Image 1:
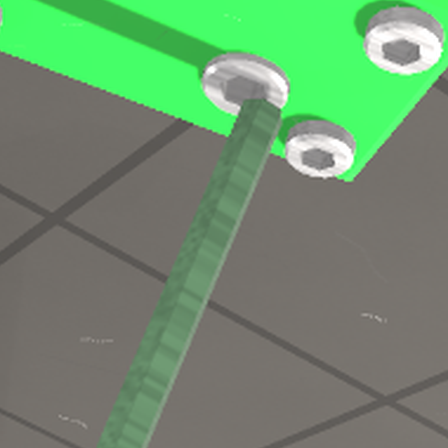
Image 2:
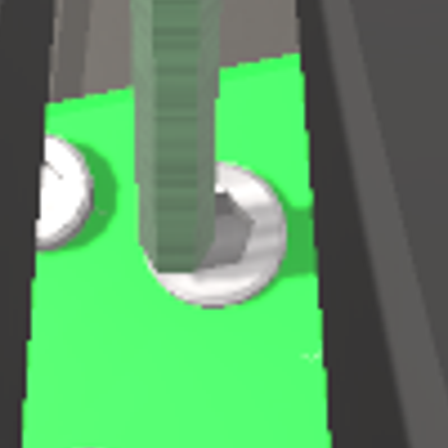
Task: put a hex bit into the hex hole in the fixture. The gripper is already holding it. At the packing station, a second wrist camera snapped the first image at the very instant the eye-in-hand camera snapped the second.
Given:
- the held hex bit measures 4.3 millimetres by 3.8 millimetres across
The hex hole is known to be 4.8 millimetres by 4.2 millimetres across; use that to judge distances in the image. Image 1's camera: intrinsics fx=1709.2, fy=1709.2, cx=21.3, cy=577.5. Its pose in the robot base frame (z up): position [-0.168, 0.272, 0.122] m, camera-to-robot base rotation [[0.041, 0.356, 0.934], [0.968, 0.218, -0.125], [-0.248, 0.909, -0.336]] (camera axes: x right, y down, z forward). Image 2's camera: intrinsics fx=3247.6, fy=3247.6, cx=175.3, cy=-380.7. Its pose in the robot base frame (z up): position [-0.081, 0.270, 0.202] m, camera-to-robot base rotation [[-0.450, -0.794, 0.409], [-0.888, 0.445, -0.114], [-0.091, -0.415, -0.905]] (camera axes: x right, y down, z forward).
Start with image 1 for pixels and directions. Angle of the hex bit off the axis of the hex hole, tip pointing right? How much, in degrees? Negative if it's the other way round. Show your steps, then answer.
Tip at (263, 109)
30 mm back along its center line: (145, 390)
If it were straight, that would be at (194, 391)
The difference has a component of 48.0 px left
At about 11.39 px/mm, that's 48.0 / 11.39 = 4.2 mm
Its rear end leans asin(4.2 / 30) = 8° that way, so its tip points right
So: 8
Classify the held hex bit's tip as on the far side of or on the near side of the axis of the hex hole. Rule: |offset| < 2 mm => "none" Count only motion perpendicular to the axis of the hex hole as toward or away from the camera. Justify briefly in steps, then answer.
Image 1: tip at (263, 109), hex hole at (243, 92)
Image 2: tip at (175, 242), hex hole at (213, 230)
Let g be the gap along the axis, d the offset away from image 1's camera, and s the offset to the right in image 1
s ≈ 2.2 mm
In image 1 it looks 1.1 mm out along the axis: 0.8 g + 0.6 d = 1.1
In image 2 it looks 0.0 mm out along the axis: 0.25 g + 0.96 d - 0.09 s = 0.0
Solving: g = 1.5 mm, d = -0.2 mm
So: none
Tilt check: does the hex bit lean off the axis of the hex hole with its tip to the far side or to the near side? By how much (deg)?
6° to the near side
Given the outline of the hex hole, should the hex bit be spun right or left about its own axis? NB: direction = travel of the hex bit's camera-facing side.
left
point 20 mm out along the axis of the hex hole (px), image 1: (197, 274)
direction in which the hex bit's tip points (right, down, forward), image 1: [0.38, -0.90, 0.23]
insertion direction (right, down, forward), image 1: [0.25, -0.91, 0.34]
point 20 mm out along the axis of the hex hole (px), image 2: (181, 134)
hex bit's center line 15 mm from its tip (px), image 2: (175, 131)
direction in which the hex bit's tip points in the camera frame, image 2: [0.00, 0.55, 0.84]
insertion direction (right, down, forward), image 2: [0.09, 0.41, 0.91]
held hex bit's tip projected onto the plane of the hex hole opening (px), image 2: (178, 248)
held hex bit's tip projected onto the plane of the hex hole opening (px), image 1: (267, 96)
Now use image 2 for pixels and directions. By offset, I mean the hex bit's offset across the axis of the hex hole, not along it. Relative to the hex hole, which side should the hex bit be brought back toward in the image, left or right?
Right
